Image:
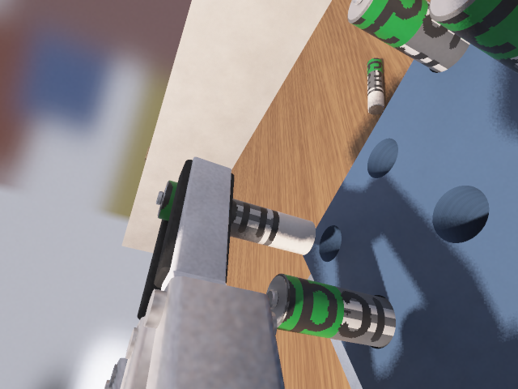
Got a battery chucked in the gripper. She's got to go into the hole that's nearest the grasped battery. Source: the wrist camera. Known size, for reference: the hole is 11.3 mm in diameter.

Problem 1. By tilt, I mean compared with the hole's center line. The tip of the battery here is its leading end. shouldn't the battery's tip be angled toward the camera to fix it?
no

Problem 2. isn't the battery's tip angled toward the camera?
yes

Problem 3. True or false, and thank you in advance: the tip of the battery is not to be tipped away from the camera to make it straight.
False

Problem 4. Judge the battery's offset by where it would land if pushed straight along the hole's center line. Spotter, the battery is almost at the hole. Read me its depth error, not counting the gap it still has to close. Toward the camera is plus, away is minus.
-3 mm
